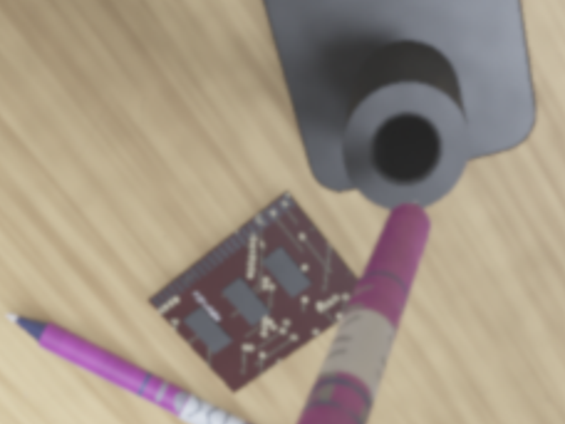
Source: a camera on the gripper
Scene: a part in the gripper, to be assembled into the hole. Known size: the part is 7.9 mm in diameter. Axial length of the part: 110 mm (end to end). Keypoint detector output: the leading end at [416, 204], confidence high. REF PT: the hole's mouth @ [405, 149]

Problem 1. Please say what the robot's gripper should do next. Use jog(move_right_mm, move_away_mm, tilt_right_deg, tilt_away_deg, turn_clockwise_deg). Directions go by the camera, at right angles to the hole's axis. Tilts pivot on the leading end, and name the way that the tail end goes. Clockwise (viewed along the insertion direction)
jog(-1.8, -5.2, 8, 1, 0)
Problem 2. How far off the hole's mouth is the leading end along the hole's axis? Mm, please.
16 mm
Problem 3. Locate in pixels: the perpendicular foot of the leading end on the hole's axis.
[405, 176]
